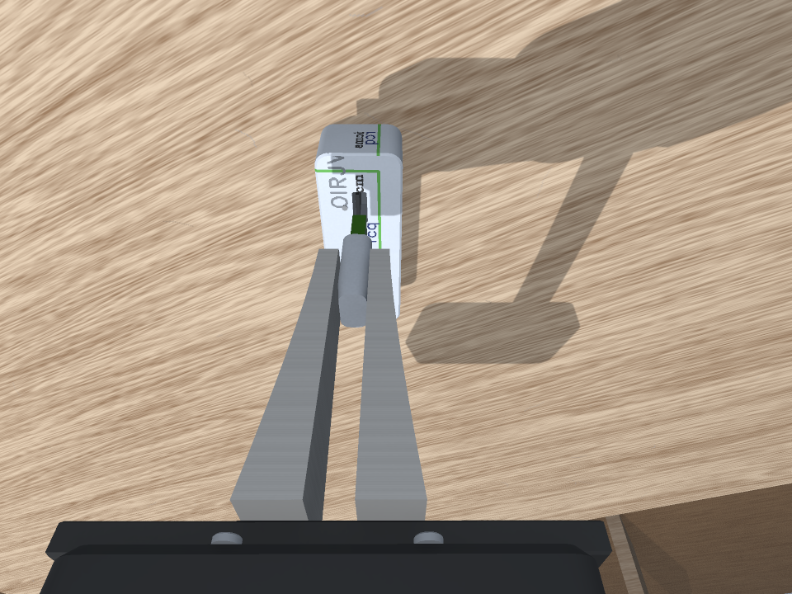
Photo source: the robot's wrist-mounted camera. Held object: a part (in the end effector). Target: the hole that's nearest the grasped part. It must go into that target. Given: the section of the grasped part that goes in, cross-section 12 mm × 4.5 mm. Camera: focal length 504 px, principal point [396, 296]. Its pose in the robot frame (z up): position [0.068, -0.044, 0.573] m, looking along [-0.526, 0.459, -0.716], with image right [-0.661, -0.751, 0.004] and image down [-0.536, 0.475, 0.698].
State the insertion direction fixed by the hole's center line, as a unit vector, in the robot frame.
[0.00, 0.00, -1.00]

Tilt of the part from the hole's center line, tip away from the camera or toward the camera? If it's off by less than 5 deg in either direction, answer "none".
none

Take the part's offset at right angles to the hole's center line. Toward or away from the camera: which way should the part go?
Away from the camera

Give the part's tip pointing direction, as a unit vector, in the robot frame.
[0.00, -0.01, -1.00]

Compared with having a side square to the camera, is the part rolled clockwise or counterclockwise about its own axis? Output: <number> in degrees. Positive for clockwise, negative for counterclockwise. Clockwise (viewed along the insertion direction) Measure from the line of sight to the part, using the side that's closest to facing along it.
-6

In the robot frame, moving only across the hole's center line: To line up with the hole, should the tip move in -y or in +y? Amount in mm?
+y, 1.1 mm

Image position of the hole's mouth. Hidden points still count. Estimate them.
[360, 207]

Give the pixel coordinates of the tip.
[360, 229]

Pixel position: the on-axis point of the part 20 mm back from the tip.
[356, 269]

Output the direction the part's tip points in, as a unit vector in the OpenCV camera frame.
[0.00, -0.70, 0.71]

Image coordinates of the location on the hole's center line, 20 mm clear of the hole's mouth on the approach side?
[357, 243]

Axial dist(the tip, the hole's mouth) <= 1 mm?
no

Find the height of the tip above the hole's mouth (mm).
13.7 mm

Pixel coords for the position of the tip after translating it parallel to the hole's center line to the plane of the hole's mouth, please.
[362, 205]

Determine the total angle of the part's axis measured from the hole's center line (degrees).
0 deg
